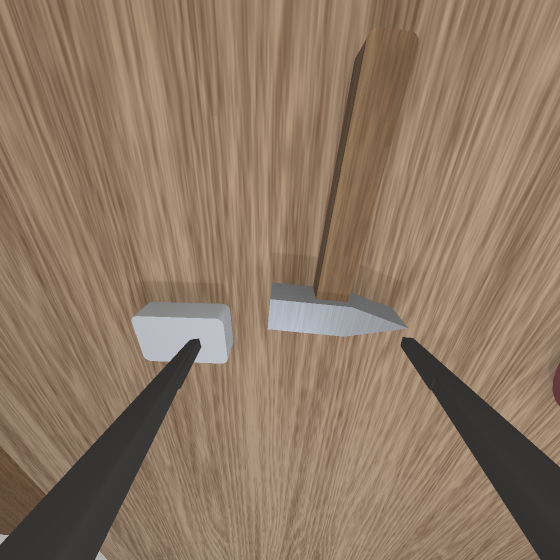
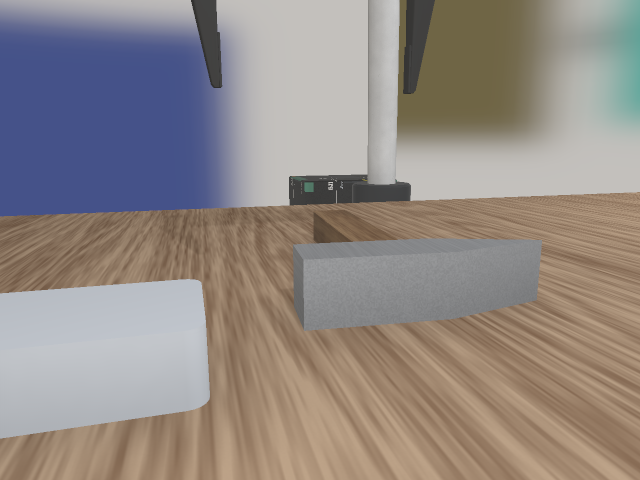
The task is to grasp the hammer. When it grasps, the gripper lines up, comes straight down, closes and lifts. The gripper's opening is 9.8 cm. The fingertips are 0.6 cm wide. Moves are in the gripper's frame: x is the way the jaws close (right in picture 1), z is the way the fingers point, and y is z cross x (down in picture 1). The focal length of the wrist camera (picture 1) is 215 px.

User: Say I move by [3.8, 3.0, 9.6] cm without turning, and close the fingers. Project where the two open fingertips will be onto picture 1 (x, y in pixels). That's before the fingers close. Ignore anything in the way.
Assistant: [282, 296] and [387, 294]

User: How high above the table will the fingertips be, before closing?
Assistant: 1.1 cm

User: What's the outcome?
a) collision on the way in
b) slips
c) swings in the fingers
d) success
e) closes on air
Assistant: a

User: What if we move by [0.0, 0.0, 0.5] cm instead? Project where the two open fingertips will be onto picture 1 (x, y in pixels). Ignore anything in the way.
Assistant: [204, 335] and [396, 334]

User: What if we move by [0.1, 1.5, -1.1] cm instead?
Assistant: [199, 382] and [407, 382]

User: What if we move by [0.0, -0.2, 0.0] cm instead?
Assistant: [199, 339] and [402, 337]

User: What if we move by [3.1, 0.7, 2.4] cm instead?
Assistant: [267, 323] and [433, 322]
